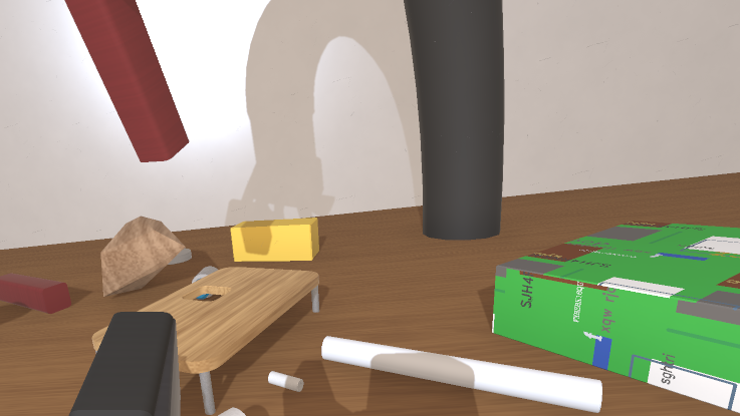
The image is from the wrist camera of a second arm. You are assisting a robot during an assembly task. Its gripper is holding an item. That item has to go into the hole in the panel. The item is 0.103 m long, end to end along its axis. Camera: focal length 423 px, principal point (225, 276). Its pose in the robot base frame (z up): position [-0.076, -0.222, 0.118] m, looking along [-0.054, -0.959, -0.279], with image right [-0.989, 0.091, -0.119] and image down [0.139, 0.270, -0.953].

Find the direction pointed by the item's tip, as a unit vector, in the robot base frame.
[-0.23, -0.34, -0.91]

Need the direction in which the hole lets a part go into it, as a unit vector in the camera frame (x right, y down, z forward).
[0.12, 0.95, 0.28]

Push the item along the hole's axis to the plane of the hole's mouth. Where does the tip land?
(188, 303)

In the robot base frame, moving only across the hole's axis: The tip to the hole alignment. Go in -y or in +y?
-y

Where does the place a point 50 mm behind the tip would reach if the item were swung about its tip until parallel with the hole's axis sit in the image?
(150, 57)

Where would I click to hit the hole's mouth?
(207, 293)

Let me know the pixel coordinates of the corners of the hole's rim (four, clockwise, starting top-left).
(178, 298), (202, 285), (234, 288), (212, 301)

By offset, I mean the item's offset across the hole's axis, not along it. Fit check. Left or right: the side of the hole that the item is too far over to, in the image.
Left

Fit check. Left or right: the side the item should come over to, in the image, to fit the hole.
Right

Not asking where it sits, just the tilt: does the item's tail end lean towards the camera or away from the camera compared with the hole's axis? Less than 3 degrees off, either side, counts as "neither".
Towards

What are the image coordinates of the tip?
(164, 151)

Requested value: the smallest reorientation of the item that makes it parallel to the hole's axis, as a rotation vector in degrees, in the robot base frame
[20, -14, 0]

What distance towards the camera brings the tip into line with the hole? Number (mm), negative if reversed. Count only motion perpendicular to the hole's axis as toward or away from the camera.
-15.0

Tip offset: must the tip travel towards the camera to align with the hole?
No

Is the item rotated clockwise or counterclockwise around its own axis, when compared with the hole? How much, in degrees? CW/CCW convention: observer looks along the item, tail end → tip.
Clockwise, 1 degree

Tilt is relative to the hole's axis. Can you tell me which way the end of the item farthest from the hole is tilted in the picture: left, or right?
Left

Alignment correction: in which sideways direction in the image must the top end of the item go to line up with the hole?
Right
